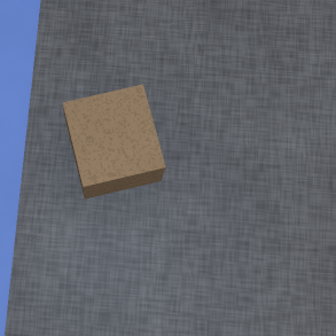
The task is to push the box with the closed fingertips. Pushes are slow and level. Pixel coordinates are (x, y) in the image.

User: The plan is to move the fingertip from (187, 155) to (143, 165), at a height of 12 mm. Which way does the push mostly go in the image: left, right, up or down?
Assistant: left

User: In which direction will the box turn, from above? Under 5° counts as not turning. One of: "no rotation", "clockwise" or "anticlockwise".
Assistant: clockwise
